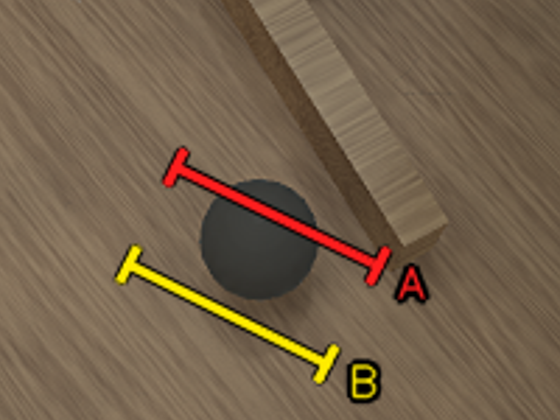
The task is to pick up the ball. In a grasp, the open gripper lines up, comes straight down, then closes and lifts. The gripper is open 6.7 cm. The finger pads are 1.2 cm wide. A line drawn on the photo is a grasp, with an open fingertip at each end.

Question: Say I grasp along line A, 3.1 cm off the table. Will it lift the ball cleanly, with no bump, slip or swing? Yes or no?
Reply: No
